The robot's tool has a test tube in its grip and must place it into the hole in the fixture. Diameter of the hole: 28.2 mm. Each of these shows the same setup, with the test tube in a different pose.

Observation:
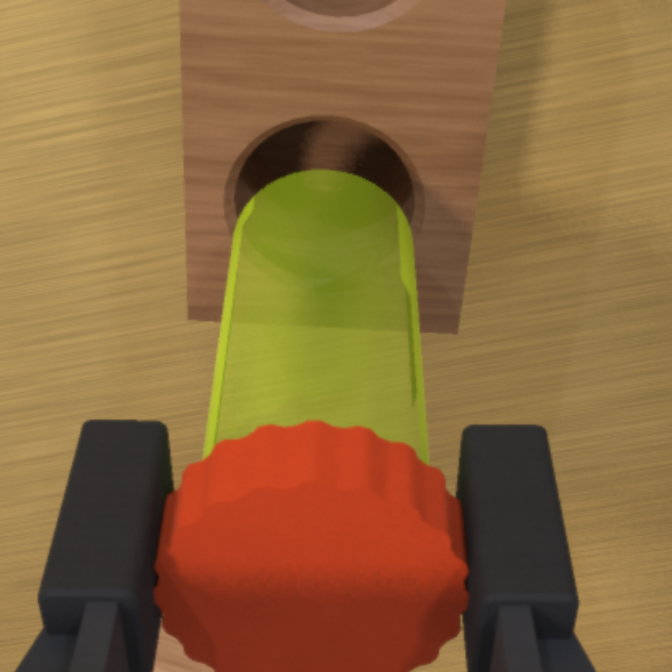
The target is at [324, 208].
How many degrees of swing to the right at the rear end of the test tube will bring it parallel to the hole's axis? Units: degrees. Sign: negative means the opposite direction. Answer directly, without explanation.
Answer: 0

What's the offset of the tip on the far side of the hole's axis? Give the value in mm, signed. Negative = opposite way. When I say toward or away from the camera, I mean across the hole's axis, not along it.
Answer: 0.0

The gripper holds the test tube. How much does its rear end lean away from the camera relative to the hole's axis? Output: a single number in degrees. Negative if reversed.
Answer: 0

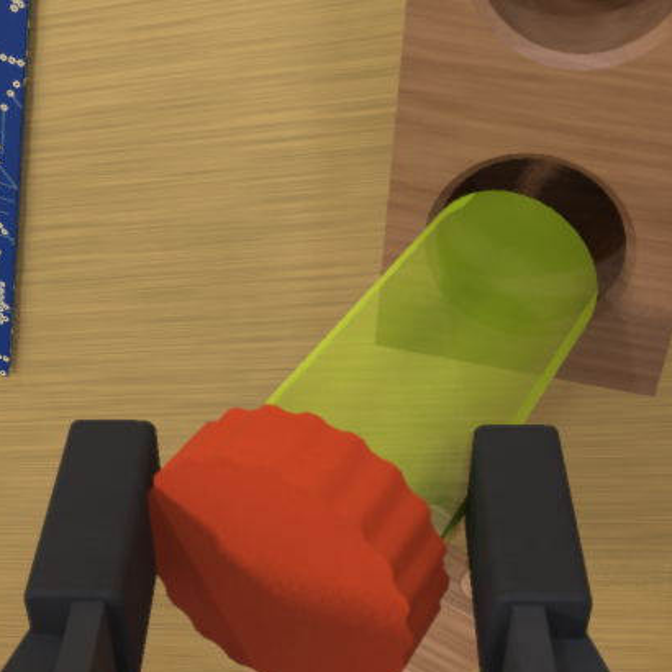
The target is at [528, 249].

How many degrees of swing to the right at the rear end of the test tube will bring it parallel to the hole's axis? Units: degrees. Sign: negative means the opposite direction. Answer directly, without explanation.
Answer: 15

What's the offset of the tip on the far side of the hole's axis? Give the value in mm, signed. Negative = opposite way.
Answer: 1.0

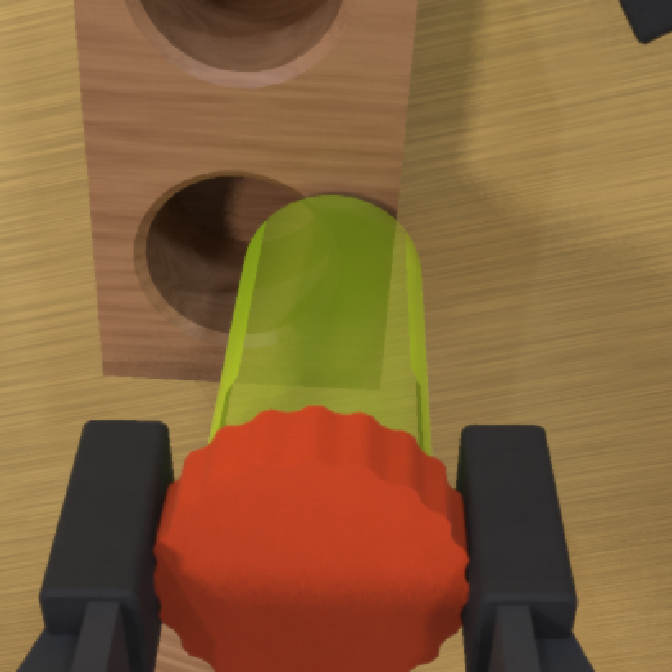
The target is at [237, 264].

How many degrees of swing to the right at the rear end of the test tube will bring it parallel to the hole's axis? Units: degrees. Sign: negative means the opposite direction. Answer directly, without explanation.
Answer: 1

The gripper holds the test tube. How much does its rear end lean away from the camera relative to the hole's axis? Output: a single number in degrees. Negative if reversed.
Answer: -4

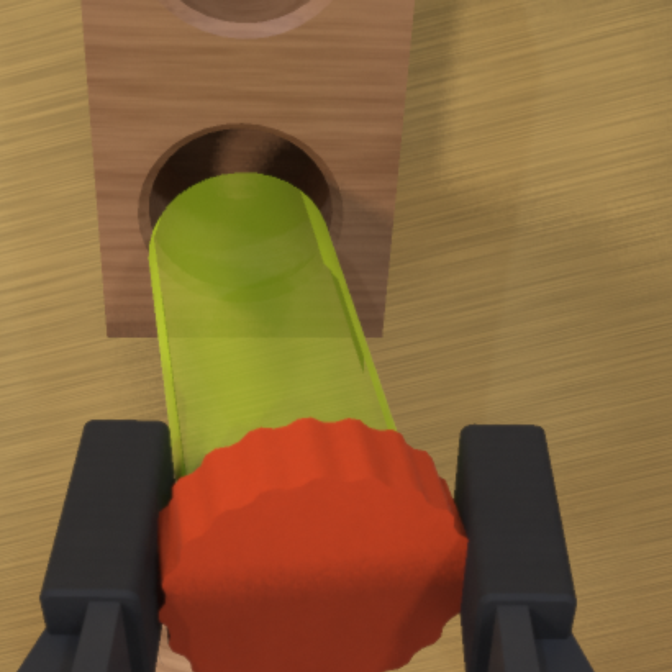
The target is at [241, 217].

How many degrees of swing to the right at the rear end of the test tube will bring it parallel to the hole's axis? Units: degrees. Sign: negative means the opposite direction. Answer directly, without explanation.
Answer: -6

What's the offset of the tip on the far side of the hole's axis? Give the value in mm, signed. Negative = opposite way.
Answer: 0.4

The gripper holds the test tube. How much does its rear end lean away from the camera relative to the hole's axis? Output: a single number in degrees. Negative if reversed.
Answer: 0

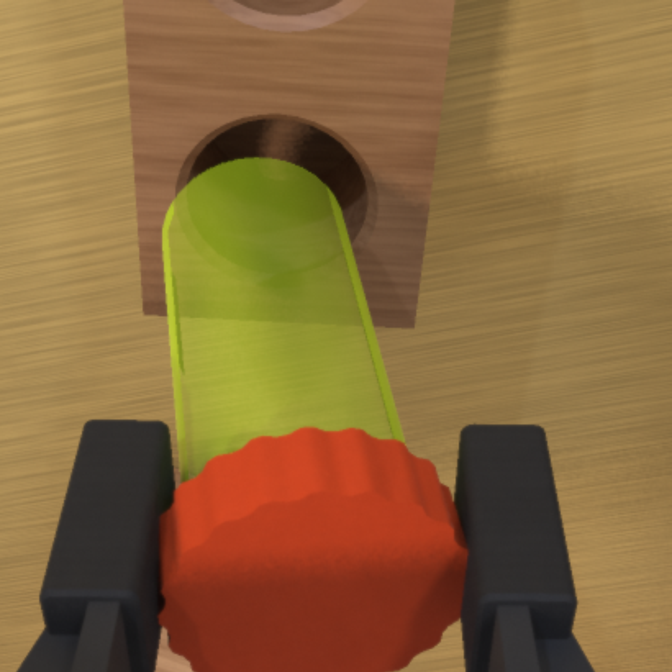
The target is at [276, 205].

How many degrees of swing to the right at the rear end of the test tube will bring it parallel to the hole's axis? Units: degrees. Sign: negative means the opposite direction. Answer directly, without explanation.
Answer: -9

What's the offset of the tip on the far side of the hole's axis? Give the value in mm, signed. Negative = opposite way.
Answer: -1.7

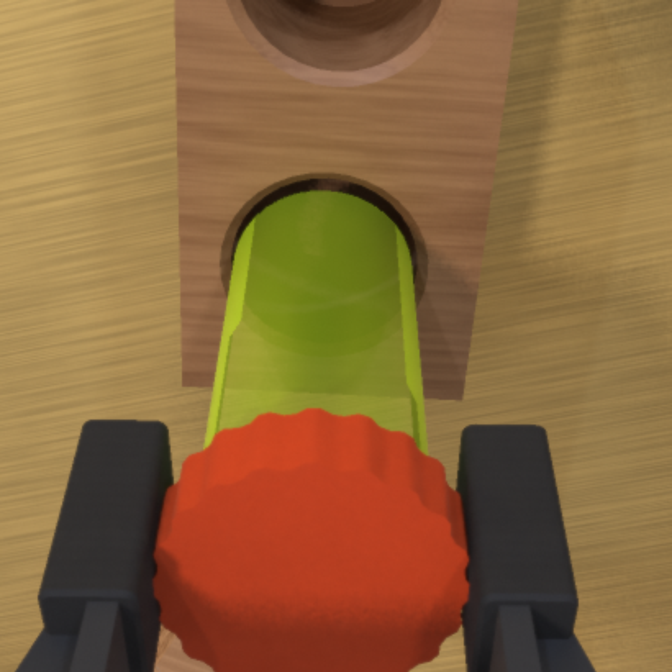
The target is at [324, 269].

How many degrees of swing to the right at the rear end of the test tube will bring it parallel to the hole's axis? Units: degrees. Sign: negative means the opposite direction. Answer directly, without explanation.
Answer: 0

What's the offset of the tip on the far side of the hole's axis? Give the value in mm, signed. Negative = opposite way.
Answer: -0.1

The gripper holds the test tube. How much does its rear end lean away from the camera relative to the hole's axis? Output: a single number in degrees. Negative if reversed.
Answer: 0

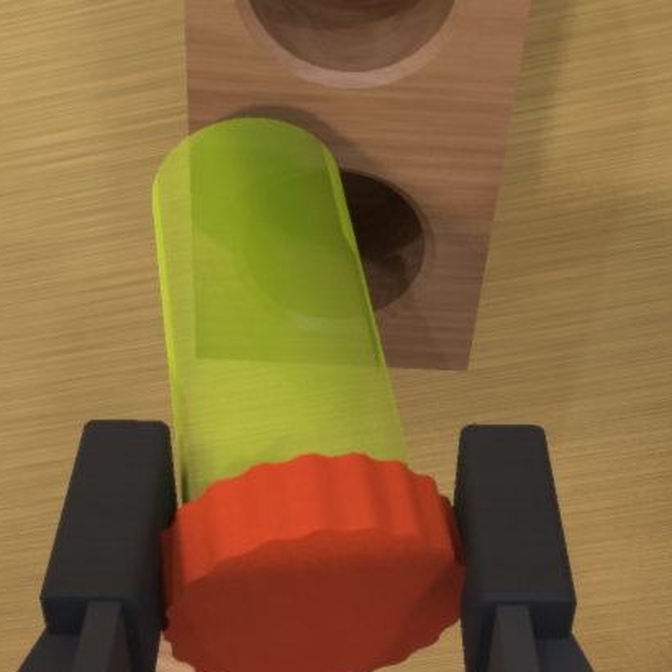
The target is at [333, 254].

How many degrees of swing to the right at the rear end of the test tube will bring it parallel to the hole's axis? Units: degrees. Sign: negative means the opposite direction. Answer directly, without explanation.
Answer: -10

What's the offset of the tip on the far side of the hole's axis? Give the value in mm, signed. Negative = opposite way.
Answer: -14.1

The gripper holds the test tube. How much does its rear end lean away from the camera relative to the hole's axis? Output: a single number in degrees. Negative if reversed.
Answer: 7
